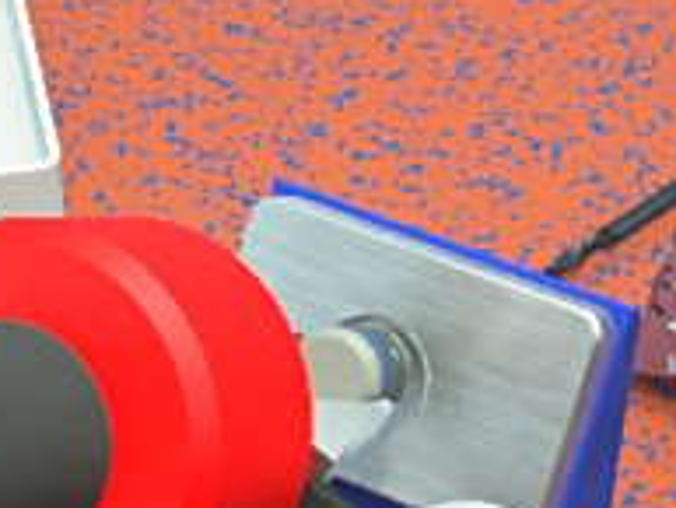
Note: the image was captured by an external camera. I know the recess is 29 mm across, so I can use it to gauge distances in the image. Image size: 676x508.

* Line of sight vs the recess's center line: 23 degrees
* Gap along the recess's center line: 0.0094 m
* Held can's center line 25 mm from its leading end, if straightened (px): (330, 377)
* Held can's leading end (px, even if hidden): (368, 370)
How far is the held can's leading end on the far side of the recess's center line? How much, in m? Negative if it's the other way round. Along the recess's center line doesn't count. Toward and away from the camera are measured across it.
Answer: -0.0038
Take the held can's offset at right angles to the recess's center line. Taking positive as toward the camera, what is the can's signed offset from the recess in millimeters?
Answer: +3.8 mm
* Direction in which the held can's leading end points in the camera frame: [0.36, -0.13, 0.92]
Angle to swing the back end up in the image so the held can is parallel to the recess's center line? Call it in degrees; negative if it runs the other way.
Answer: 0
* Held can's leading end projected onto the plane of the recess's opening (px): (382, 367)
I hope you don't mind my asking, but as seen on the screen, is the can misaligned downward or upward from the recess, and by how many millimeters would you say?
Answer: Upward, 2.0 mm
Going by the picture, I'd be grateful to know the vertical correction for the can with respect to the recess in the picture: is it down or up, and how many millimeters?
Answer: Down, 2.0 mm
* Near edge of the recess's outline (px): (421, 368)
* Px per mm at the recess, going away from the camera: 3.6
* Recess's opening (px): (370, 377)
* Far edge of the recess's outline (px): (320, 387)
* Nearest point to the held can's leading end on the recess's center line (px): (356, 380)
